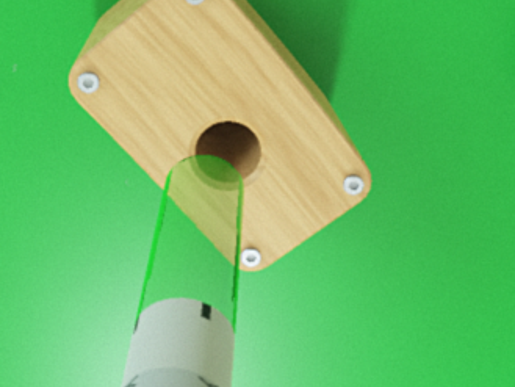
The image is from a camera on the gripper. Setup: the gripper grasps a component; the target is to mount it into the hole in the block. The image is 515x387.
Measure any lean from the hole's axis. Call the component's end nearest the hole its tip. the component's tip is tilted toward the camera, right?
yes
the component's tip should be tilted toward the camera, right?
no
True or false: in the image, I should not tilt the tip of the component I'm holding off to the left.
False
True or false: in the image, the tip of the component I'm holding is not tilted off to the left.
True
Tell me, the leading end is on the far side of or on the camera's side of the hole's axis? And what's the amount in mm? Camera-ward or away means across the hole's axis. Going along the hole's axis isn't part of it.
9 mm to the camera's side
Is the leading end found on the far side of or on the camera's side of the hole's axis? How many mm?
9 mm to the camera's side
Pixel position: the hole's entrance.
(228, 154)
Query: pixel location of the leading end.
(204, 186)
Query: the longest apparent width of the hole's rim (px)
67
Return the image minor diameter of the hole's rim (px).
62
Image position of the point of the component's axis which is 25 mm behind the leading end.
(194, 263)
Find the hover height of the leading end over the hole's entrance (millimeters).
43
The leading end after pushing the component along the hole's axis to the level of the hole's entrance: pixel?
(200, 121)
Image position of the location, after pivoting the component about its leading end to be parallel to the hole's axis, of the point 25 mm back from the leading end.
(208, 242)
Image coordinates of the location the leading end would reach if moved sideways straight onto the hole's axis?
(239, 226)
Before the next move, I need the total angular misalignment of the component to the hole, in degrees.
11
